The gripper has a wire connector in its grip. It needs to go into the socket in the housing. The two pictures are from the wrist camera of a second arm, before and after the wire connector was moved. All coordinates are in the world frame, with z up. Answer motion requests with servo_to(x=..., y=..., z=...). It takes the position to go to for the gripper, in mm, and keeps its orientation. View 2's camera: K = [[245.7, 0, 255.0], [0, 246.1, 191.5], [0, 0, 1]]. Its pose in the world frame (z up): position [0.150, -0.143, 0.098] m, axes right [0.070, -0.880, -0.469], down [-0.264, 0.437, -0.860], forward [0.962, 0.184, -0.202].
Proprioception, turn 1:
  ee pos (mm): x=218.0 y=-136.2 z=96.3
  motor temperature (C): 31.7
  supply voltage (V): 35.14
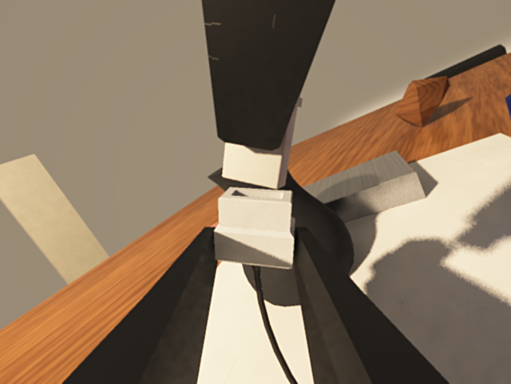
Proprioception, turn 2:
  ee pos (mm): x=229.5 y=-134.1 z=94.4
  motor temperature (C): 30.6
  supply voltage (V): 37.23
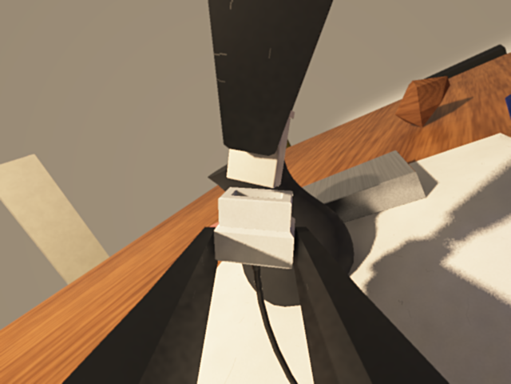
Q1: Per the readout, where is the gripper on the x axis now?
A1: 229.5
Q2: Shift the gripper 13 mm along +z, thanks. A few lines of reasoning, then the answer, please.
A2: Now at x=229.5 y=-134.1 z=94.4
Move by x=0.0 y=0.0 z=13.0
x: 229.5 + 0.0 = 229.5
y: -134.1 + 0.0 = -134.1
z: 94.4 + 13.0 = 107.4
So: servo_to(x=229.5, y=-134.1, z=107.4)
